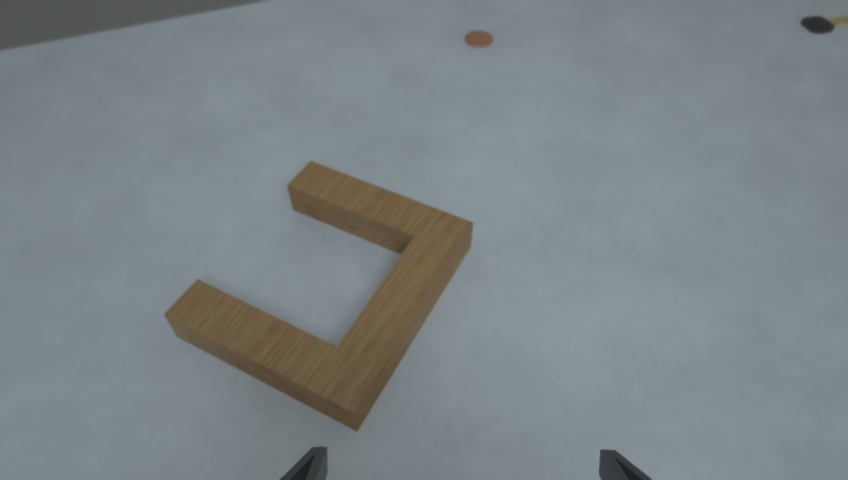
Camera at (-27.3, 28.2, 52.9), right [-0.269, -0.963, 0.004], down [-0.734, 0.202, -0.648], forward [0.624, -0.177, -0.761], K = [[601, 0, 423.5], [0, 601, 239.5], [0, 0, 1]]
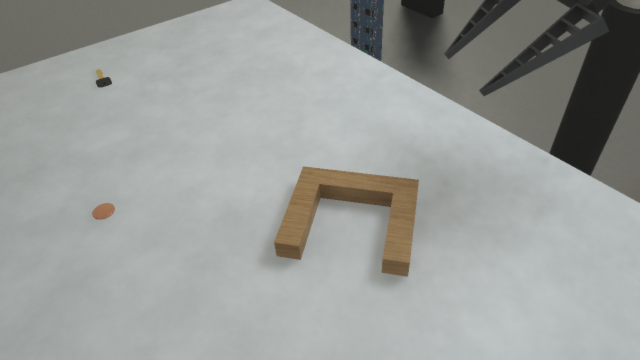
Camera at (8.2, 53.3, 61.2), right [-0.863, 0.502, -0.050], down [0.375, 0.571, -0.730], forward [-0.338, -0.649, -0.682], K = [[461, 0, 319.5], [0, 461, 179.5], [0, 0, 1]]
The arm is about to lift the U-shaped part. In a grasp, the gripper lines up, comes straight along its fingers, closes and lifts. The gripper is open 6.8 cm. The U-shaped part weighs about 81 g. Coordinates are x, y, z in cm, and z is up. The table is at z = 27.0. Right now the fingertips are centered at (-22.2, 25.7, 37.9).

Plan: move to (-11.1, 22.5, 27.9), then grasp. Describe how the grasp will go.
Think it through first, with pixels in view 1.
Open fingertips: (377, 301) and (513, 302)
Their height above the table: 0.9 cm
Way in: a finger hits the U-shaped part at (369, 319).
Answer: A finger hits the U-shaped part on the way in.

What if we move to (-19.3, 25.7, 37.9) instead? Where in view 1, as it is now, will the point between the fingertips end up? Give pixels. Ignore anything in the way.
(430, 359)

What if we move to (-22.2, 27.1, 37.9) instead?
(409, 475)
